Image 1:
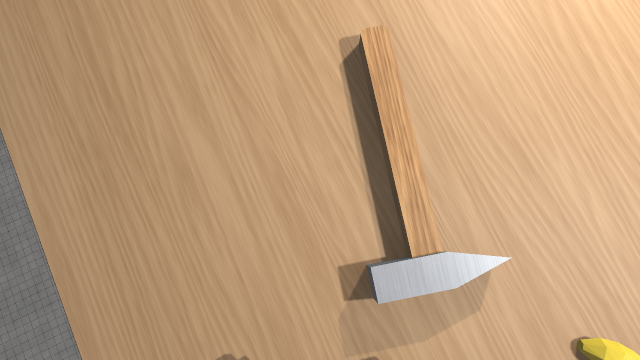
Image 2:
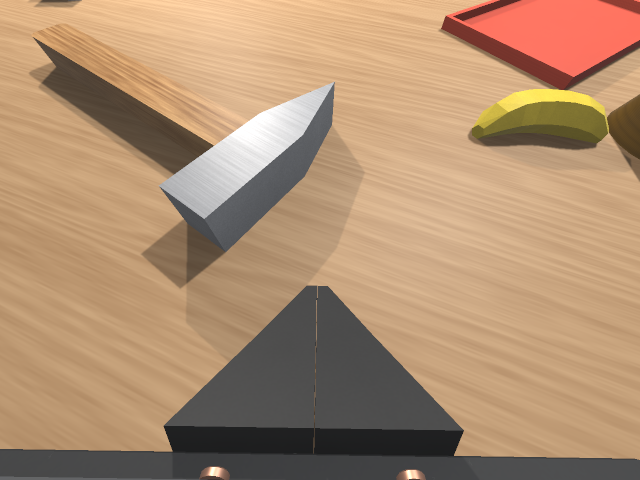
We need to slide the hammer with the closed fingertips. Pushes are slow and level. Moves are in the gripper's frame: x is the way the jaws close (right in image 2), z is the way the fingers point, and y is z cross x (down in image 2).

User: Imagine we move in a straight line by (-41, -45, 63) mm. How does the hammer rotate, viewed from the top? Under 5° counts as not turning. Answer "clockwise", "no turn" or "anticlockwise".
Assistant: no turn

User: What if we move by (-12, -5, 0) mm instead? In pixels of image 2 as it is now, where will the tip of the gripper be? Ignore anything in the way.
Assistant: (288, 284)

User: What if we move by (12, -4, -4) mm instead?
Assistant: (344, 292)
